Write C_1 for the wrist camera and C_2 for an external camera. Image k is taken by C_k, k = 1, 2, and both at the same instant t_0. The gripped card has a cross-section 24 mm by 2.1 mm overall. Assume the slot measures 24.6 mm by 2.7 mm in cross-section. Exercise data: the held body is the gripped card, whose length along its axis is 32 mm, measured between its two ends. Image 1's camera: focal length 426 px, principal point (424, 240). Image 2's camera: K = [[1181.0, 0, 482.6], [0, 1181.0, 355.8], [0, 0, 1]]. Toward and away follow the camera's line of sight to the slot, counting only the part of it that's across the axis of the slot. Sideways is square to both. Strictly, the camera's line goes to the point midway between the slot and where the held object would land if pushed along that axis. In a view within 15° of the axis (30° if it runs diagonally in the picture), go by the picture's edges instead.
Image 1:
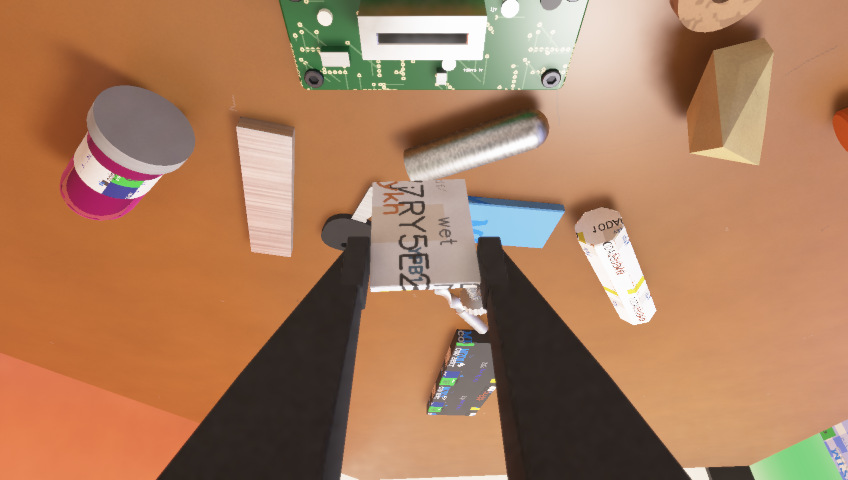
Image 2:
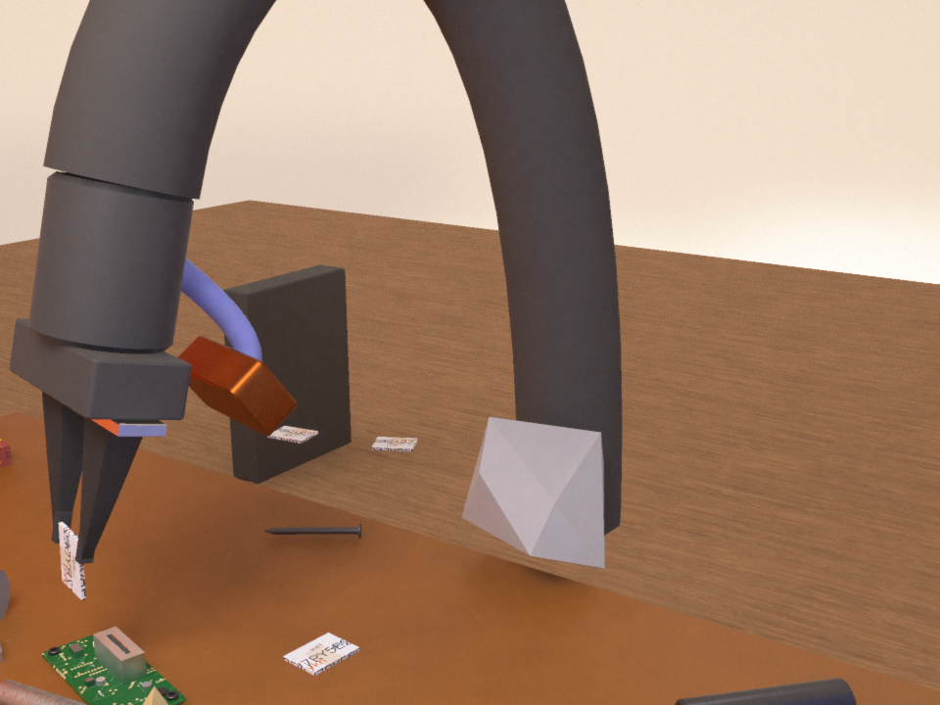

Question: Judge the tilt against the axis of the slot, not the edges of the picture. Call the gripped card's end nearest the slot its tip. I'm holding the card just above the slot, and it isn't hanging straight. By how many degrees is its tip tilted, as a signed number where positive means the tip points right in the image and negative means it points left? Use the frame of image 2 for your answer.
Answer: -2.4°

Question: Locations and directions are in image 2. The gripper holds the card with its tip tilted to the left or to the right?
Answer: The tip is tilted to the left.

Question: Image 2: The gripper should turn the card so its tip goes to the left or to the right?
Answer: So the tip goes to the right.

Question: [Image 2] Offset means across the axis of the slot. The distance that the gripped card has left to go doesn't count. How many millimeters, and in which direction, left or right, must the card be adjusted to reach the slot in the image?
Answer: 18.3 mm, right

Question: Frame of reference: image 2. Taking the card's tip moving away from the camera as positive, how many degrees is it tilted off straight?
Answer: 2.3°

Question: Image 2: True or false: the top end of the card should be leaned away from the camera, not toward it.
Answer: True

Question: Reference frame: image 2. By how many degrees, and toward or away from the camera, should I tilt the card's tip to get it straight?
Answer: 2.3 degrees, toward the camera.

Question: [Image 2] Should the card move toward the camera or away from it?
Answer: away
